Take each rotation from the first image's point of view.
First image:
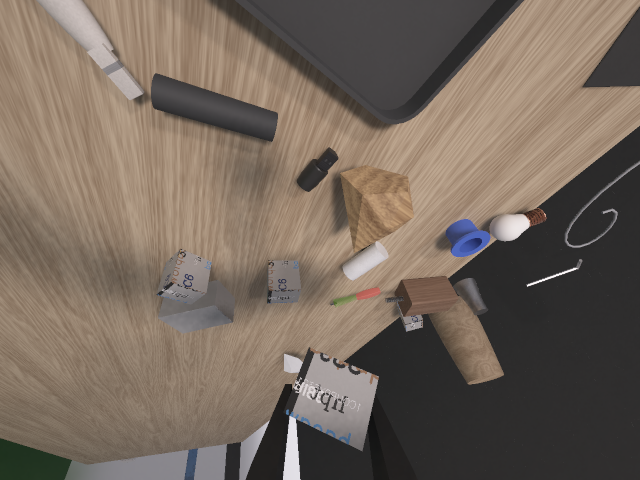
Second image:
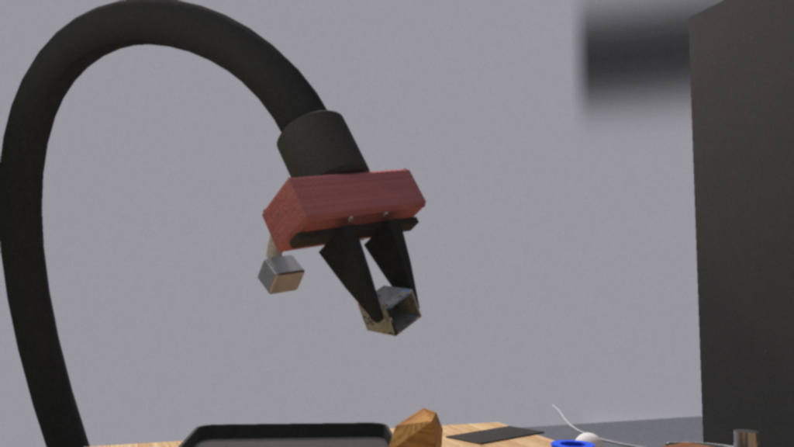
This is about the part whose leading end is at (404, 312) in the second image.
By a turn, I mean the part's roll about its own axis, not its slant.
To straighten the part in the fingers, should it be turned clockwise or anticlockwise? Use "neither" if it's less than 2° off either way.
Anticlockwise
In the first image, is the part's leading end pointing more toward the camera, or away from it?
Away
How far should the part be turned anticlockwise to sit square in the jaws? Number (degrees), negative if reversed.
20
